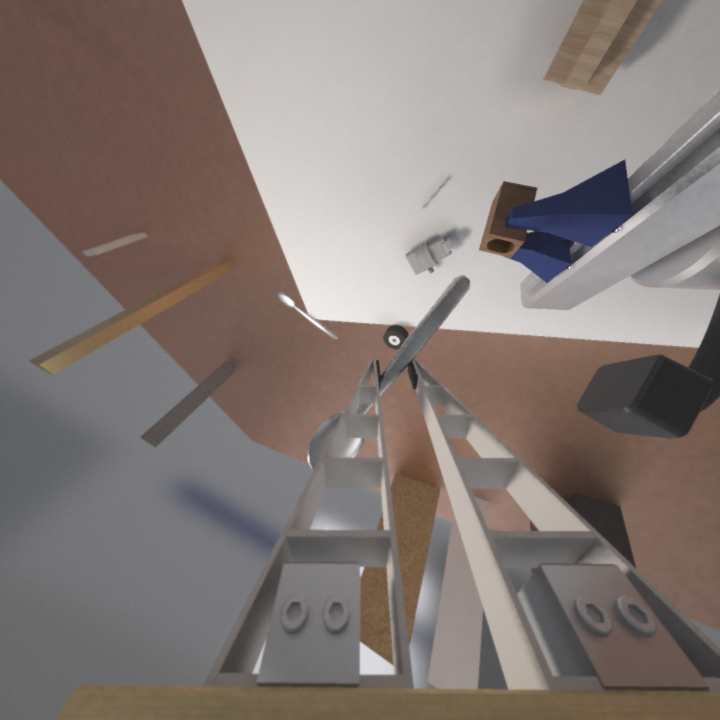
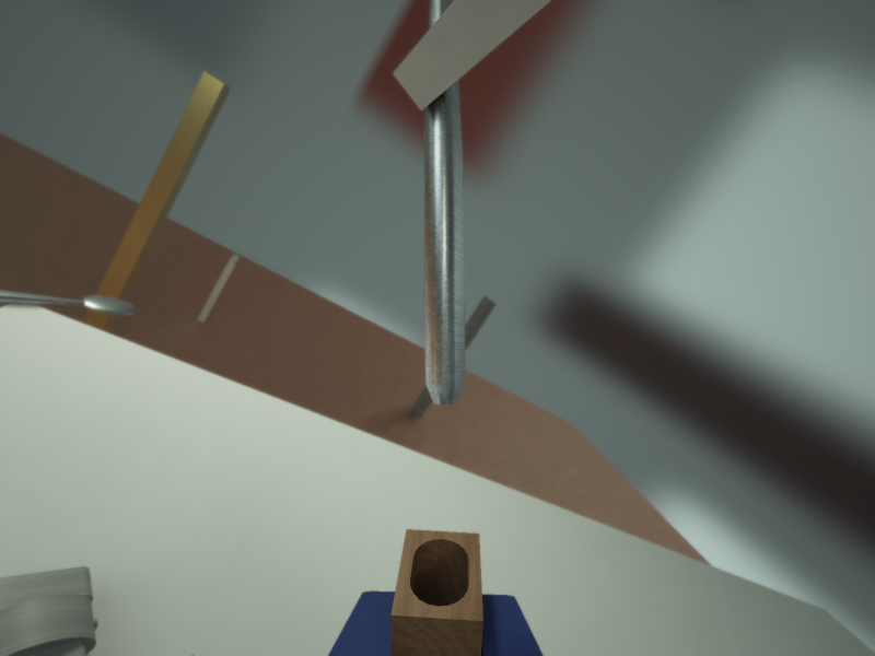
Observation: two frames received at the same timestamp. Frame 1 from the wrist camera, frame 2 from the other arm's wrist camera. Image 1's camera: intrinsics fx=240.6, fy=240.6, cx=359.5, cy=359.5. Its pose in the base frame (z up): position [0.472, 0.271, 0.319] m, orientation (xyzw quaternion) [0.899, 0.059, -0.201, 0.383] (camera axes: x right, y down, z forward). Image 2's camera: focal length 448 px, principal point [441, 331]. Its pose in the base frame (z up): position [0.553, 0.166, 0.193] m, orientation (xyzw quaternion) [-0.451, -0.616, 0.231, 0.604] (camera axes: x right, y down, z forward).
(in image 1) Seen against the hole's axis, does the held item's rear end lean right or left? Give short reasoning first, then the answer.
Leading end at [465, 278]
50 mm back along its center line: [416, 342]
If it were straight, that would be at [444, 354]
The difference has a component of 30.2 px left
At about 1.74 px/mm, that's 30.2 / 1.74 = 17.4 mm
Its rear end leans asin(17.4 / 50) = 20° that way, so its leading end points right
Final answer: Left

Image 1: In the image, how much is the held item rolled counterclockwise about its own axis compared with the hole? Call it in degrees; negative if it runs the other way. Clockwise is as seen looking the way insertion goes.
-17

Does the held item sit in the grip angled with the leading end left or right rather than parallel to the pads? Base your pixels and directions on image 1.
Right

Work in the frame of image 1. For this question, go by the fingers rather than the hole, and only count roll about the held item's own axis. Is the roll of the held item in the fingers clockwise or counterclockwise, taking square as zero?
Clockwise
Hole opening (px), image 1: [500, 246]
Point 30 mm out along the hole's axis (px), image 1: [488, 288]
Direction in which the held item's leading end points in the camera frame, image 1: [0.62, -0.78, 0.06]
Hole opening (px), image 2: [440, 569]
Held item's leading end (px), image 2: [446, 402]
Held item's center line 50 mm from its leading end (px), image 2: [444, 163]
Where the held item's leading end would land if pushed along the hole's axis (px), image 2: [442, 517]
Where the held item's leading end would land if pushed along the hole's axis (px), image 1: [476, 241]
